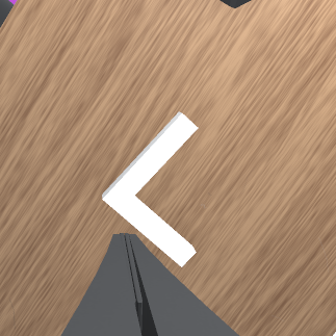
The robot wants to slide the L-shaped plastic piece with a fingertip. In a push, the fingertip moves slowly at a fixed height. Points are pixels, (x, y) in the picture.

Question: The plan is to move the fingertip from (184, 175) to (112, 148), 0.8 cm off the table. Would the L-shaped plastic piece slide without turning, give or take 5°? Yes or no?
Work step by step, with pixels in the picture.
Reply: In the picture, it goes mostly left.
The center of mass is at (152, 192).
The push's line passes above the center of mass.
Pushing left, above the center of mass, turns it counterclockwise.
Answer: No
